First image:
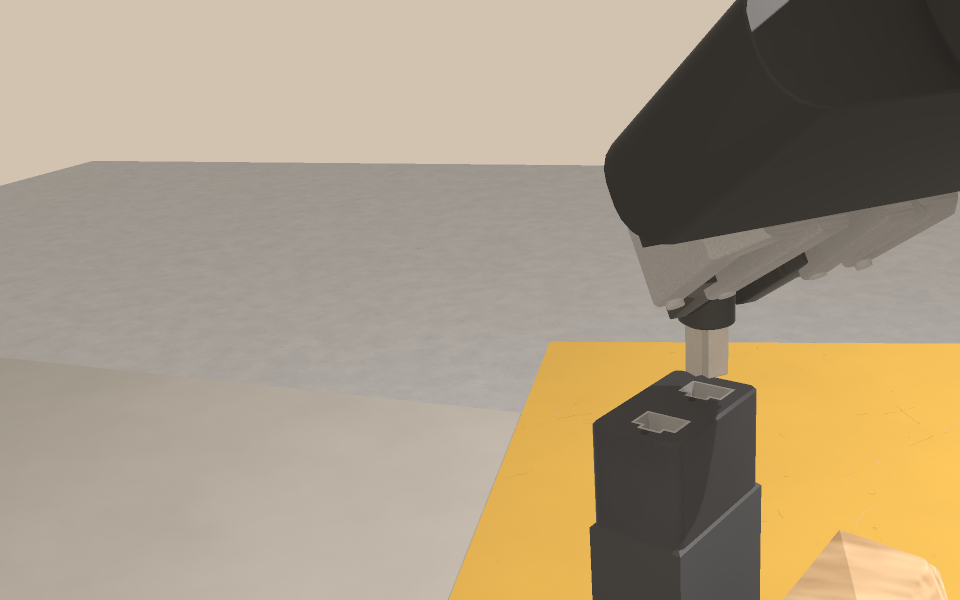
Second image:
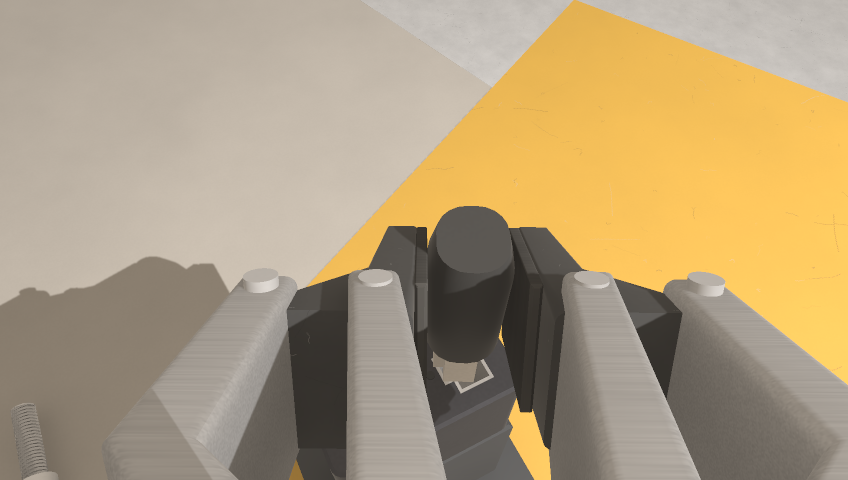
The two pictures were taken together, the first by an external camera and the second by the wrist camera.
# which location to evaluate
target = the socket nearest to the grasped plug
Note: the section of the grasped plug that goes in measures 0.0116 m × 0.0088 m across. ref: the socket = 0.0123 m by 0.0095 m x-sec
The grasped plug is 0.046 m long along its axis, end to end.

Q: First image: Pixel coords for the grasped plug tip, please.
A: (706, 370)
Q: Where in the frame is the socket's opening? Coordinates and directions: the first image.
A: (706, 390)
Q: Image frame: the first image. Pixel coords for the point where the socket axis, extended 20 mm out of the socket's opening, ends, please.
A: (706, 325)
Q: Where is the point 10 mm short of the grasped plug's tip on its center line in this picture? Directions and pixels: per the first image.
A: (706, 337)
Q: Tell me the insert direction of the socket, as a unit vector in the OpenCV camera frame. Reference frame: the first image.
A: [0.07, 0.95, 0.30]
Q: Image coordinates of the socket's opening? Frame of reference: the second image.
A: (462, 360)
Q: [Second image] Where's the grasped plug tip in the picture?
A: (457, 357)
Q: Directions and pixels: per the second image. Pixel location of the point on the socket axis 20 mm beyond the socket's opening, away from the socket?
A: (468, 321)
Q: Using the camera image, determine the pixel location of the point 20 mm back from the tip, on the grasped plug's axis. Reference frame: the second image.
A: (463, 315)
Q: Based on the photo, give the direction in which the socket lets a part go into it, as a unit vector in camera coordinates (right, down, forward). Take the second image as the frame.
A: [-0.01, 0.57, 0.82]
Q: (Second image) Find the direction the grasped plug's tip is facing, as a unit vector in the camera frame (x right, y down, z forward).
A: [-0.01, 0.57, 0.82]
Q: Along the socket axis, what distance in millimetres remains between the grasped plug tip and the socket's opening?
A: 7.4 mm
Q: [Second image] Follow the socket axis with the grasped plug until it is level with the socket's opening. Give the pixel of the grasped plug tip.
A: (455, 370)
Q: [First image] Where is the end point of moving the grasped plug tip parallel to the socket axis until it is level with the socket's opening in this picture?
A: (706, 394)
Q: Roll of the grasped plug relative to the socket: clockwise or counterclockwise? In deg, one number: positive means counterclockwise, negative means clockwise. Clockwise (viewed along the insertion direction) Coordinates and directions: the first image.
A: -27.3
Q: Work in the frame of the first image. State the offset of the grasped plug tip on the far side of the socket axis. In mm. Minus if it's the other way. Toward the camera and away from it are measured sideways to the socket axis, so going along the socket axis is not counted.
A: -3.0
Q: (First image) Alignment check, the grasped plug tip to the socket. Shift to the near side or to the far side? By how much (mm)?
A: 3.0 mm to the far side
